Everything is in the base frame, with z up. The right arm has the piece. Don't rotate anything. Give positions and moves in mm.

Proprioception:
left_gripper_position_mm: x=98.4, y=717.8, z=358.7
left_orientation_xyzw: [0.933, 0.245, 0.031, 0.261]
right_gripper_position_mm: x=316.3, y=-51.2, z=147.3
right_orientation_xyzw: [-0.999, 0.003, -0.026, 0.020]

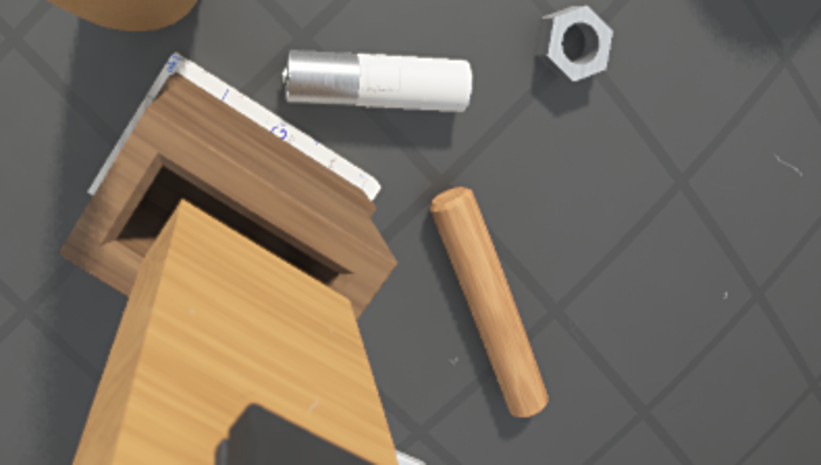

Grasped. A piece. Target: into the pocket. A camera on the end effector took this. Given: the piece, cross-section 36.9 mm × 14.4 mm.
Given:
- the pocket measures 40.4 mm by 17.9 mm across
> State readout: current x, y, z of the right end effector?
x=316.3, y=-51.2, z=147.3
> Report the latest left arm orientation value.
[0.933, 0.245, 0.031, 0.261]
